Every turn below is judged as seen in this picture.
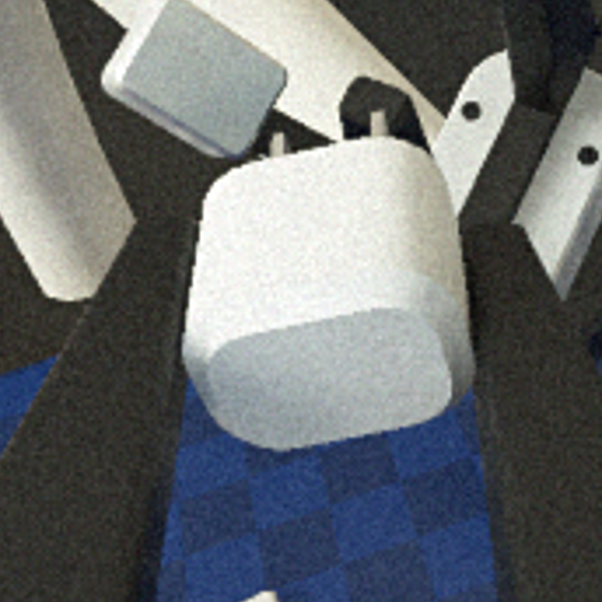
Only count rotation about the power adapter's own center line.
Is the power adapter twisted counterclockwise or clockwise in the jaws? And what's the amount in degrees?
counterclockwise, 17°
